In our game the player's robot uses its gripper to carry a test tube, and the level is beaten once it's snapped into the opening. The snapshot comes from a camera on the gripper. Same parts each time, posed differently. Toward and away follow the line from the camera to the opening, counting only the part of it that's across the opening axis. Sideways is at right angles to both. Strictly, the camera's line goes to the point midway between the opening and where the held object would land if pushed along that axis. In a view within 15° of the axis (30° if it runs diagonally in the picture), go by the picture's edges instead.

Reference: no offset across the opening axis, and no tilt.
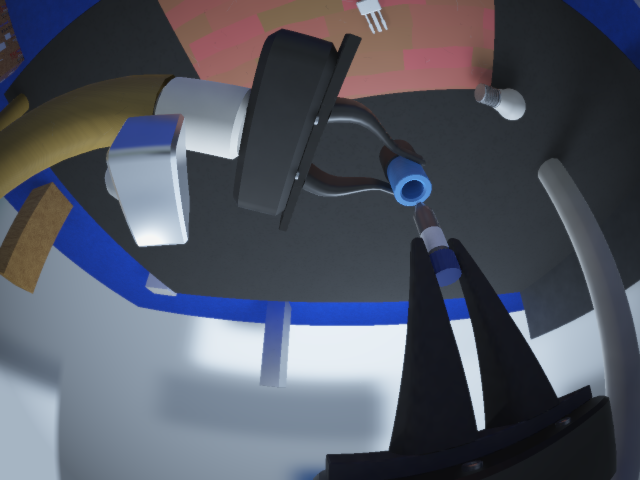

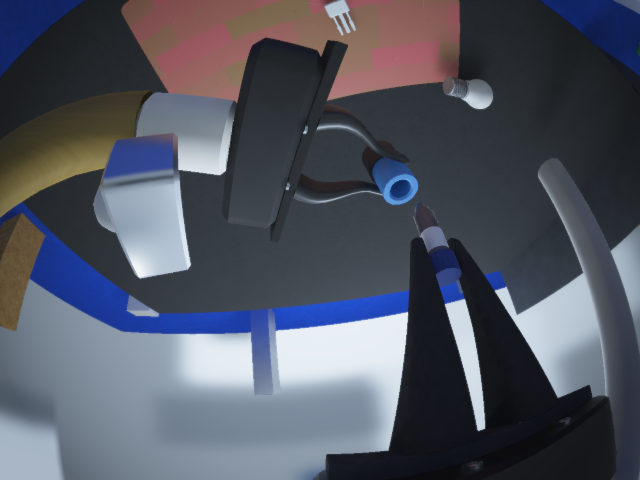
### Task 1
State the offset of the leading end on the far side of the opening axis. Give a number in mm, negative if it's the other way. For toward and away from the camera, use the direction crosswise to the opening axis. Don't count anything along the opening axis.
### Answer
-1.3
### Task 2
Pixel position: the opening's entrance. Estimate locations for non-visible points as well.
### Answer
[401, 190]
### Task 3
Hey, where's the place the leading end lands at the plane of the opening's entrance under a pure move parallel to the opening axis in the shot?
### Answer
[406, 184]
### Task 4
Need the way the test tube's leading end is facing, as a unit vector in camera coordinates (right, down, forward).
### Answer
[0.02, -0.73, 0.68]

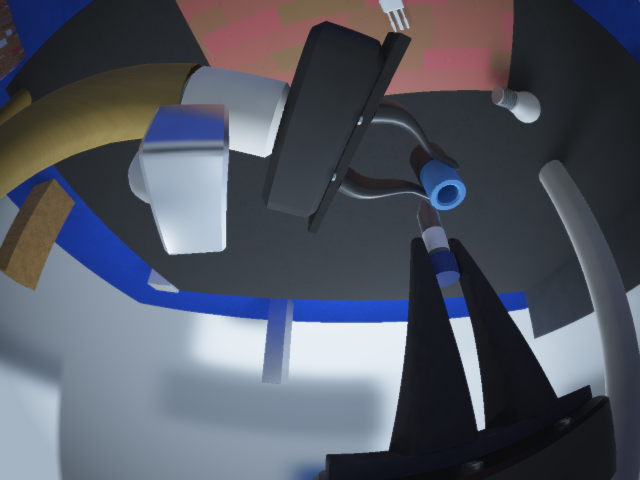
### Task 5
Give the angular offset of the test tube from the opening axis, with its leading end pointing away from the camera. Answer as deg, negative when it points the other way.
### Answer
-1.5
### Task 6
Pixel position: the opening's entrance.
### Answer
[448, 195]
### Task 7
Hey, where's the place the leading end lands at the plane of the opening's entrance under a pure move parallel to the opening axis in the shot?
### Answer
[420, 193]
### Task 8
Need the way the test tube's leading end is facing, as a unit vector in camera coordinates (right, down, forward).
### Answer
[0.06, -0.78, 0.63]

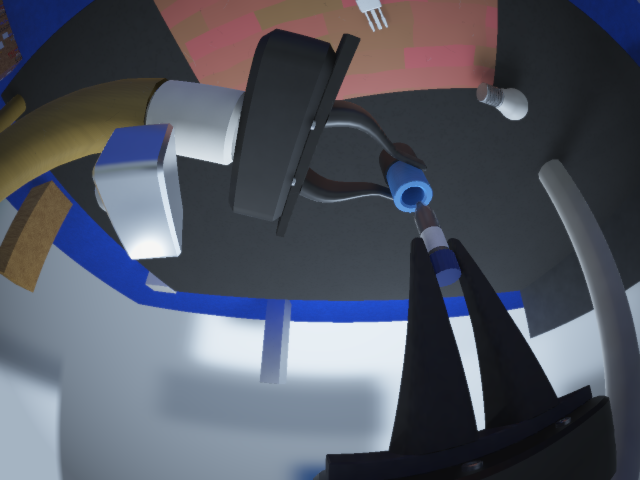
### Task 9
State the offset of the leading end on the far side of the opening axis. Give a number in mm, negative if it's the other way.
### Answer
0.0
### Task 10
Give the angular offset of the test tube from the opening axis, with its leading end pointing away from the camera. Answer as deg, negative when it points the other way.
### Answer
0.0
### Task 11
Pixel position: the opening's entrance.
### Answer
[413, 197]
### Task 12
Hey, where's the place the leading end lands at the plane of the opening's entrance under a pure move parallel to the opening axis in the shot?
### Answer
[416, 196]
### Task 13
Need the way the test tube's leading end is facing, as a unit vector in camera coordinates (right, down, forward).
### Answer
[0.02, -0.74, 0.67]

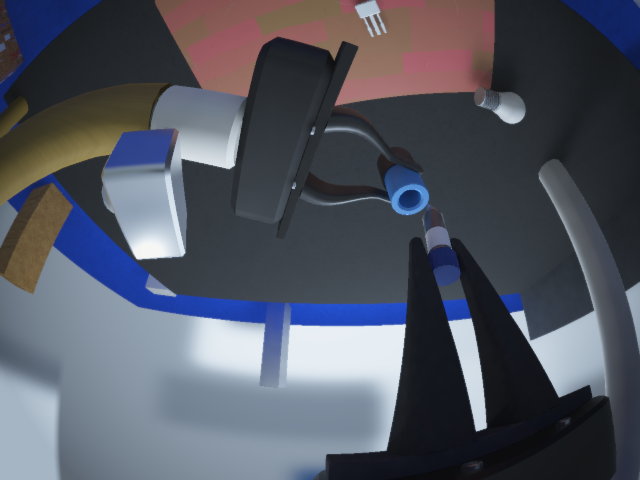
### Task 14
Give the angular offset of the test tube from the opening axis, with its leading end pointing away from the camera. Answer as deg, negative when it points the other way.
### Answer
+7.8
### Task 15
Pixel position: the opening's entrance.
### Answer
[410, 200]
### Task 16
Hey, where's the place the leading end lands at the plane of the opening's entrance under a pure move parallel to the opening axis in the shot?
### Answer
[425, 197]
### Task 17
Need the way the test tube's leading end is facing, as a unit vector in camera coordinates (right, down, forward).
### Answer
[0.19, -0.68, 0.71]

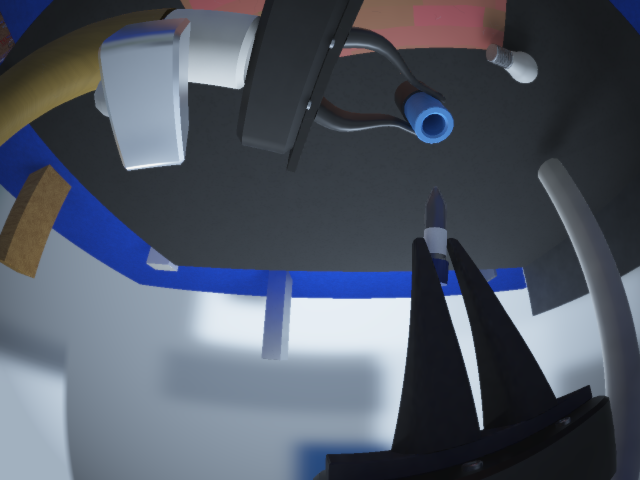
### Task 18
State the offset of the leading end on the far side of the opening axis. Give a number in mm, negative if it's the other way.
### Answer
+15.0
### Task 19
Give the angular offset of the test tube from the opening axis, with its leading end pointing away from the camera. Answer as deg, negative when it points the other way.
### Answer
-10.1
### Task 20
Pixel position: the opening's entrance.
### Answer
[434, 125]
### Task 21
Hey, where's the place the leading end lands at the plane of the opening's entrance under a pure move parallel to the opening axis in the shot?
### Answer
[422, 158]
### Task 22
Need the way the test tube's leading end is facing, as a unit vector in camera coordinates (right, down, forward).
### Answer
[0.17, -0.95, 0.27]

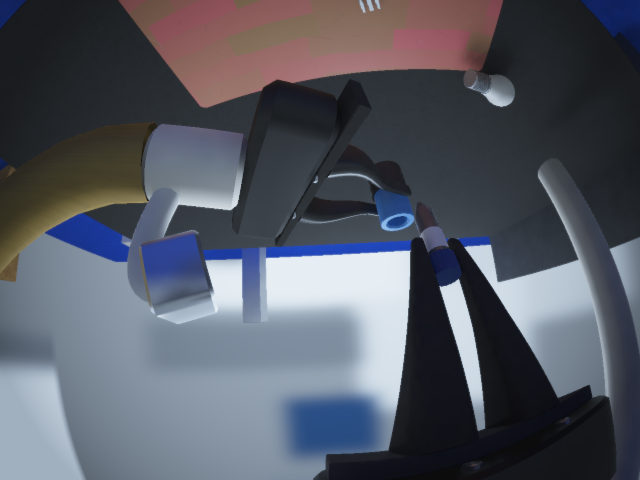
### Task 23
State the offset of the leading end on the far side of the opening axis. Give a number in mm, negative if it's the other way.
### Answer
-26.0
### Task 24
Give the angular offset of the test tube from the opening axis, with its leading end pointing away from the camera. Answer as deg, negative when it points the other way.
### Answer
+17.7
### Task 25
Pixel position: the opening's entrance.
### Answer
[398, 222]
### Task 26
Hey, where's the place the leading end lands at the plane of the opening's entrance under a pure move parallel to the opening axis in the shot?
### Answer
[415, 194]
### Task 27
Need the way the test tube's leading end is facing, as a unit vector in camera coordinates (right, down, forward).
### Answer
[0.02, -0.73, 0.68]

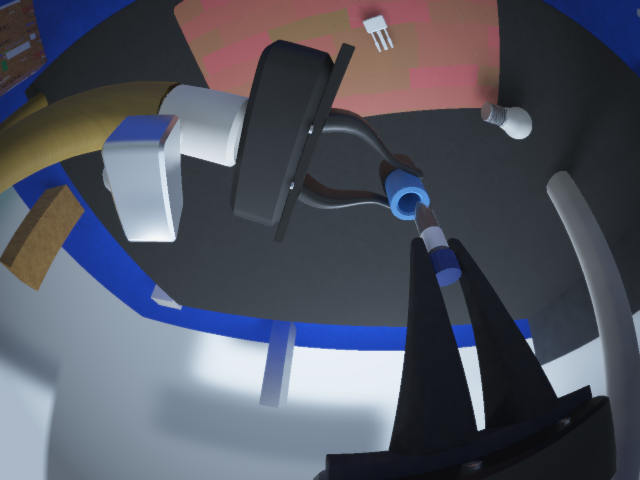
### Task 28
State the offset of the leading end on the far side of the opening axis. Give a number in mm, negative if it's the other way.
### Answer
-1.1
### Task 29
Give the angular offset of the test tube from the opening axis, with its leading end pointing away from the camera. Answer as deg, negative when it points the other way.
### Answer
-6.3
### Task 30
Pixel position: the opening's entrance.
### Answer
[410, 204]
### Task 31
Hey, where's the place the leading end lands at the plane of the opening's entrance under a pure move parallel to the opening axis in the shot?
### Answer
[417, 199]
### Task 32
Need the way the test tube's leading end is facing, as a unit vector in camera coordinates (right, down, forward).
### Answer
[0.02, -0.73, 0.68]
